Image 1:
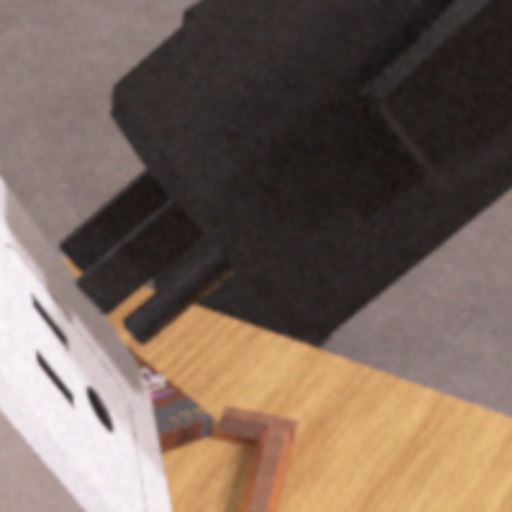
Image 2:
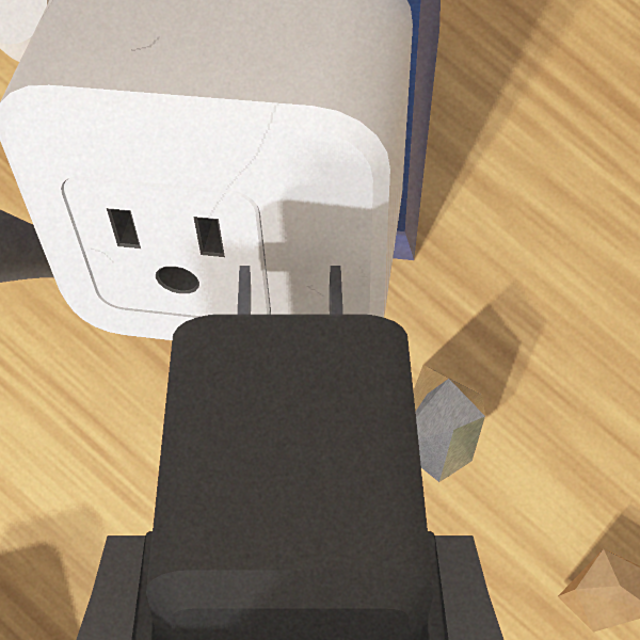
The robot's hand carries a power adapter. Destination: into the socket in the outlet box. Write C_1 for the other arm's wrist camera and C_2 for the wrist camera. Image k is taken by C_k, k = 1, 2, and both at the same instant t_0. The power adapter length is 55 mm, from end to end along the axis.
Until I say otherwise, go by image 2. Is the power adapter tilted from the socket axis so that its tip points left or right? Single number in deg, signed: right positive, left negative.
-8
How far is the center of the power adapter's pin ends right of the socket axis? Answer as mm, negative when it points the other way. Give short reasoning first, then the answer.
Tip at [290, 303], socket at [171, 255]
Gap along the axis ≈ 3.8 mm
Pushed straight in, it lands at [294, 283]
Its miss has a component of 125.7 px right
Scale that way ≈ 6.76 px/mm
Offset = 125.7 / 6.76 = 18.6 mm
Answer: 18.6
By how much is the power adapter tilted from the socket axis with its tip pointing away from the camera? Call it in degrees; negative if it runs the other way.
8
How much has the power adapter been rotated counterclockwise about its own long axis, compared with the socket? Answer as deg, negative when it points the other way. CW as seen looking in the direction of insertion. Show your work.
Across its tip, its midline runs from [241, 303] to [338, 303]
Matched to the socket, that would run from [241, 305] to [338, 302]
So it's rolled about 2° clockwise
Answer: -2
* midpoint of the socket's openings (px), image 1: [75, 377]
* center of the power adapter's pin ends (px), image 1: [104, 305]
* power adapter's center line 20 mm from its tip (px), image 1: [220, 208]
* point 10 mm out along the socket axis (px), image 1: [144, 339]
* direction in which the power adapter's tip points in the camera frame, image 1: [-0.75, 0.63, 0.20]
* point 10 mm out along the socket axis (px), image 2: [155, 309]
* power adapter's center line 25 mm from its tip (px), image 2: [290, 445]
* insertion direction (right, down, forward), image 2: [0.17, -0.81, 0.56]
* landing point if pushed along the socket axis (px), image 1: [80, 319]
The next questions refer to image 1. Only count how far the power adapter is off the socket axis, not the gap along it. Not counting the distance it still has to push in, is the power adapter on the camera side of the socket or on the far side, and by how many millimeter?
On the far side, 17.6 mm.
